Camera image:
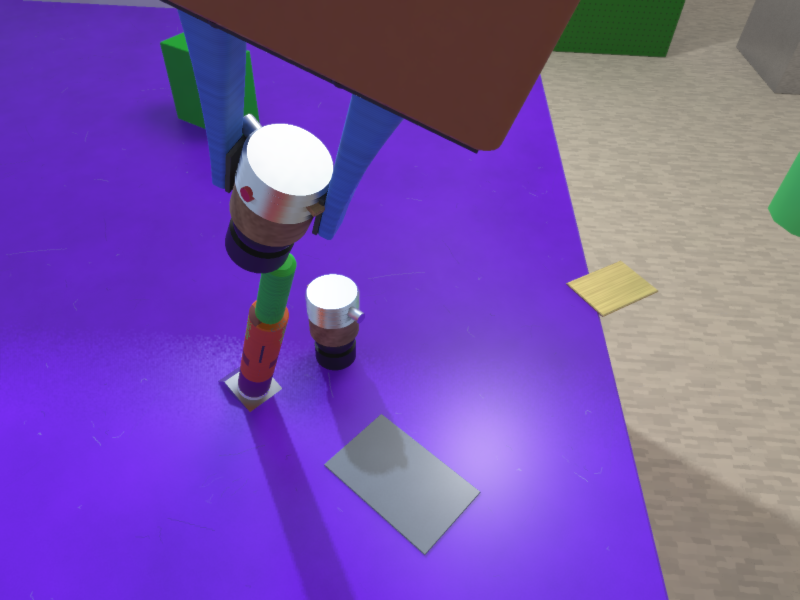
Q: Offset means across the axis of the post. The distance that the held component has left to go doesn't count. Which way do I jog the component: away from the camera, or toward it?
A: toward
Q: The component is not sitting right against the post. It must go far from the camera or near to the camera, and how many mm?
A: Near to the camera, by 1 mm.
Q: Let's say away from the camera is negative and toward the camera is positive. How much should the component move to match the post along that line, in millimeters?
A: +1 mm
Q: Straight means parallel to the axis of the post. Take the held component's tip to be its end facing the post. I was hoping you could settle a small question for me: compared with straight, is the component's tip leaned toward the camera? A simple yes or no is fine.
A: No
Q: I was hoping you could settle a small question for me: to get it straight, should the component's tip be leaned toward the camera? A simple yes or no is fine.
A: Yes
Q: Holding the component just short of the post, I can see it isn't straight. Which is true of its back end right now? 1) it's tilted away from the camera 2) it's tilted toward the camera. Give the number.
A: 2
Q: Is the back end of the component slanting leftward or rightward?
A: It slants rightward.
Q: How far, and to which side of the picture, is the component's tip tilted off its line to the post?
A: 7° to the left
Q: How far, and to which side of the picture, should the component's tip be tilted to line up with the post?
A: 7° to the right
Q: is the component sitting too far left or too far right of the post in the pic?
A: too far left
